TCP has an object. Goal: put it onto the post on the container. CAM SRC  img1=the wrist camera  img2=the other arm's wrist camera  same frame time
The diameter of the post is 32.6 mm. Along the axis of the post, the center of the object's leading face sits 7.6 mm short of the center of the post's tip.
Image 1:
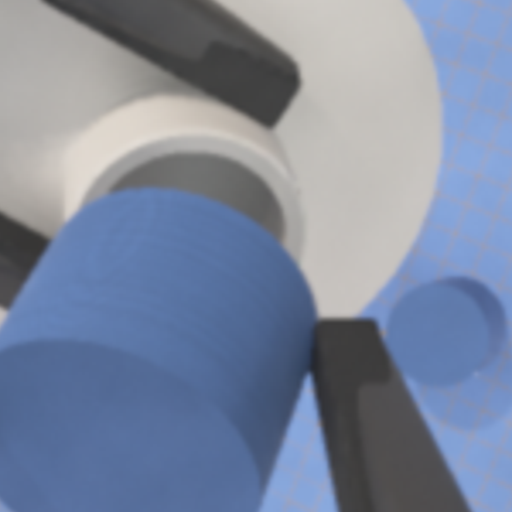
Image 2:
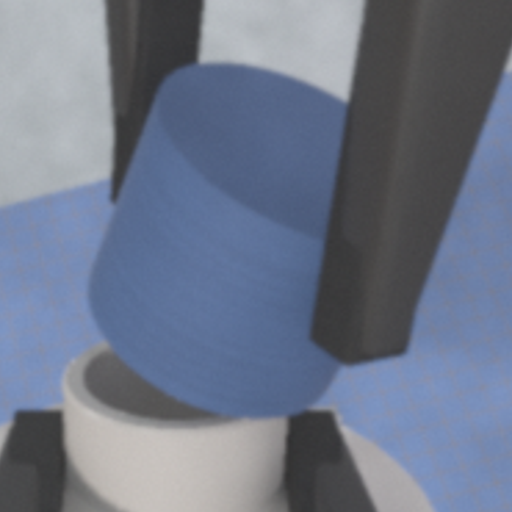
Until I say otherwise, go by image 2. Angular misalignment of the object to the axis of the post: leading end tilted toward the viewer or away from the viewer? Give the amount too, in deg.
away, 14°
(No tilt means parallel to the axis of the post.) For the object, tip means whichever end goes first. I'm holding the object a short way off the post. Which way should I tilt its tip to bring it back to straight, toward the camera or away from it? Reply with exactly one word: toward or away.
toward
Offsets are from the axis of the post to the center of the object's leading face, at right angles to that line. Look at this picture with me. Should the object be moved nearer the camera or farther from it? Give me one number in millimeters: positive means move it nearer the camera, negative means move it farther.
+1.4 mm
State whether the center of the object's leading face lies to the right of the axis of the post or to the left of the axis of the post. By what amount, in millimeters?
right, 5.2 mm
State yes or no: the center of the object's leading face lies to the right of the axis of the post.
yes
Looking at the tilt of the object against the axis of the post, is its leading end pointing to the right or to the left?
left
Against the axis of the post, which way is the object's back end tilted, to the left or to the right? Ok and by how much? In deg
right, 20°
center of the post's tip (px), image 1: (188, 242)
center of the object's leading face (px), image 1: (180, 305)
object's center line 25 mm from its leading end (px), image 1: (117, 437)
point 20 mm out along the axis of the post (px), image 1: (203, 321)
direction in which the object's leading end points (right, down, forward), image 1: [0.31, -0.64, 0.70]
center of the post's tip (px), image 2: (175, 374)
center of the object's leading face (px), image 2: (213, 322)
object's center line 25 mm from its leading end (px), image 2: (286, 176)
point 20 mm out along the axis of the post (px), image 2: (177, 241)
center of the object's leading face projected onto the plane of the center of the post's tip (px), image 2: (211, 371)
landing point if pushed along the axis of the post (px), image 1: (176, 276)
